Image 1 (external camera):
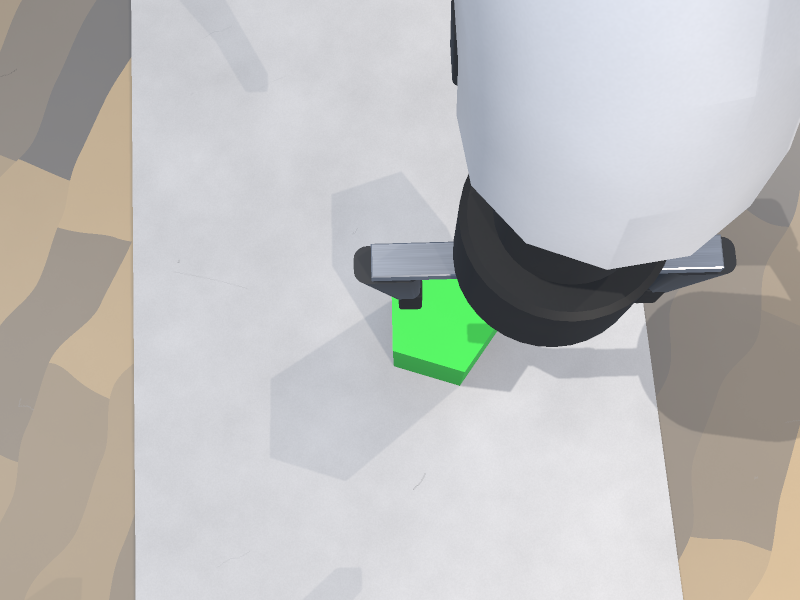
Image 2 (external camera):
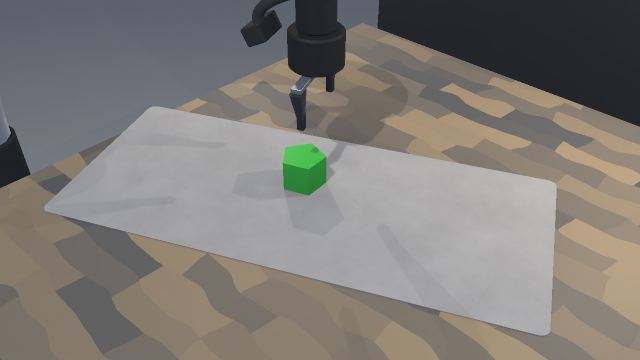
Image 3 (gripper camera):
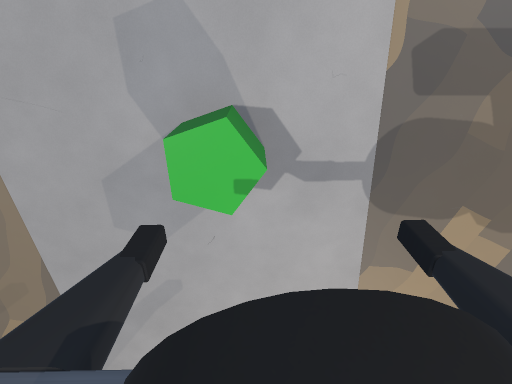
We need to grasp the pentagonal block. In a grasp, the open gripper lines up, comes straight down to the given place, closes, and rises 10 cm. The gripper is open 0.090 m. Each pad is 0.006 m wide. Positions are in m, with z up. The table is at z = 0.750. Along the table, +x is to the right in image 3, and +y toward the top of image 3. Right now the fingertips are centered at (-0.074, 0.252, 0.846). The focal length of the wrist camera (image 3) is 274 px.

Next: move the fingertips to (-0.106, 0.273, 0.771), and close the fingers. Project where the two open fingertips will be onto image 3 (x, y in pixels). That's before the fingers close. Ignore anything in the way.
(143, 133) and (293, 130)

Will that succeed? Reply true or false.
true

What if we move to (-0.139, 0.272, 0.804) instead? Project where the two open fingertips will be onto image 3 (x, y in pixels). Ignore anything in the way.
(50, 152) and (233, 149)

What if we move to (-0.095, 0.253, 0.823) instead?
(133, 204) and (328, 200)

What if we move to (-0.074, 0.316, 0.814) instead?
(165, 49) and (396, 44)
